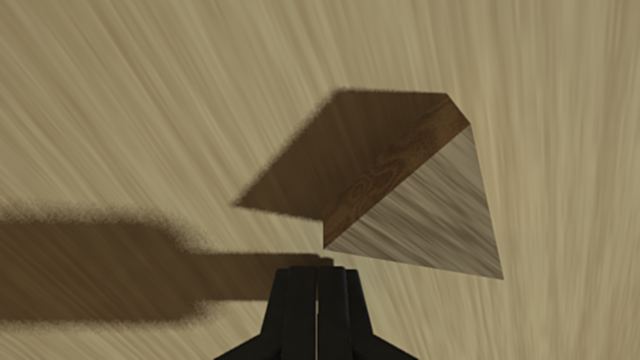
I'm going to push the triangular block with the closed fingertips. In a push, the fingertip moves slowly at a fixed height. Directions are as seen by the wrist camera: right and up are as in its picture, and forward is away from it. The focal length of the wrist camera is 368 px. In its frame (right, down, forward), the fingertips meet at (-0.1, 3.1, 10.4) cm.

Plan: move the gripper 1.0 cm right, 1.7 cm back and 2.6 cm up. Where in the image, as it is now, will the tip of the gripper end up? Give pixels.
(359, 202)

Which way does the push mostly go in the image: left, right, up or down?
up

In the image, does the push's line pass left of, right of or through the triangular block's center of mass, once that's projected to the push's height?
Left of it

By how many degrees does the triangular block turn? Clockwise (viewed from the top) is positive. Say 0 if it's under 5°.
20

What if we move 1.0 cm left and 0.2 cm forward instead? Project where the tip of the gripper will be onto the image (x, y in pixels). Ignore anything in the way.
(282, 288)
